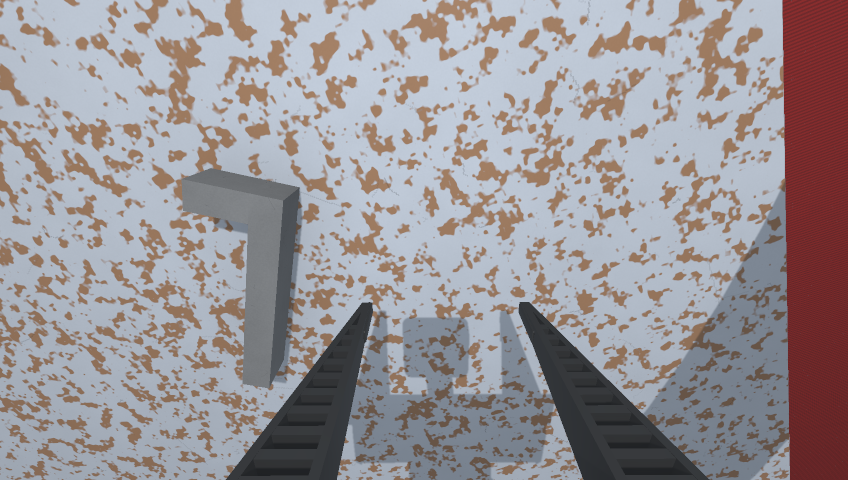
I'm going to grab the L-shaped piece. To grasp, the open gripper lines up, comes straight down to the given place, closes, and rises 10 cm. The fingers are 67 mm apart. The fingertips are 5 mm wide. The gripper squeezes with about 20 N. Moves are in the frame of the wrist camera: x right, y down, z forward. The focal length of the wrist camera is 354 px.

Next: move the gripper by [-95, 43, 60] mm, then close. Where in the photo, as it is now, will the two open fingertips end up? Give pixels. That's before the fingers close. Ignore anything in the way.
[235, 356] and [342, 356]

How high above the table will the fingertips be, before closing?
8 mm

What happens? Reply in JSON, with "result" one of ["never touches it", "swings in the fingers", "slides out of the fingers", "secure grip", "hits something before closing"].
{"result": "secure grip"}
